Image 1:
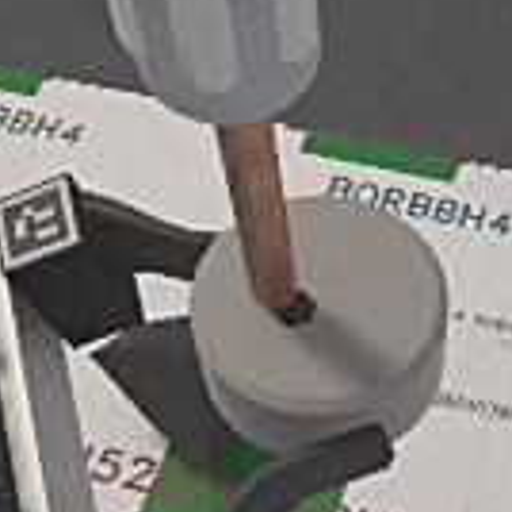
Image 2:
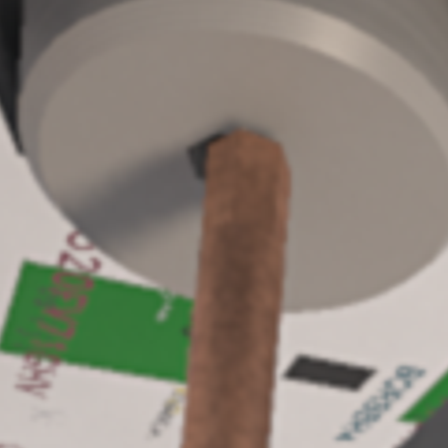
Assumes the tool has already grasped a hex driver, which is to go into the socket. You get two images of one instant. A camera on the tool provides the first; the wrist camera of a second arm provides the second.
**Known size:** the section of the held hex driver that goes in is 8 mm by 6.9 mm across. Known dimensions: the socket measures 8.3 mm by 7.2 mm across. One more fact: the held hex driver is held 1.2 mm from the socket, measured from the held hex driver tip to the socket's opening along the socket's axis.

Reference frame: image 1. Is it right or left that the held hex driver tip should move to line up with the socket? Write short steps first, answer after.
Tip at (275, 293), socket at (293, 307)
Gap along the axis ≈ 1.2 mm
Pushed straight in, it lands at (275, 297)
Its miss has a component of 16.4 px left
Scale that way ≈ 5.89 px/mm
Offset = 16.4 / 5.89 = 2.8 mm
Answer: Right

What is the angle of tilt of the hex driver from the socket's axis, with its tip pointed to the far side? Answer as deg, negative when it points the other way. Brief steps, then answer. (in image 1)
If it were straight, the hex driver would be seen about 37° from end-on
It's seen about 33° from end-on
Its tail end leans 37 - 33 = 4° to the near side, so its tip points to the far side
Answer: 4

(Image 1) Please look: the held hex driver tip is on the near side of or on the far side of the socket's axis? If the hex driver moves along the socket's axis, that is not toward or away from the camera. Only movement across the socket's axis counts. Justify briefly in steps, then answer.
Image 1: tip at (275, 293), socket at (293, 307)
Image 2: tip at (251, 156), socket at (227, 163)
Let g be the gap along the axis, d the offset away from image 1's camera, and s the offset to the right in image 1
s ≈ -2.8 mm
In image 1 it looks 2.7 mm out along the axis: 0.59 g + 0.81 d + 0.01 s = 2.7
In image 2 it looks -0.9 mm out along the axis: 0.8 g - 0.07 d + 0.6 s = -0.9
Solving: g = 1.2 mm, d = 2.5 mm
Answer: Far side
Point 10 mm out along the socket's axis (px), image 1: (289, 270)
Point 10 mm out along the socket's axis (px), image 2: (225, 258)
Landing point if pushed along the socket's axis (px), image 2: (252, 144)

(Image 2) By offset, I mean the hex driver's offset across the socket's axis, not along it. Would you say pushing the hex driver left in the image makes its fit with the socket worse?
No

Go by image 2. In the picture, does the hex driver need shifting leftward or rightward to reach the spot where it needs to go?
It needs shifting leftward.
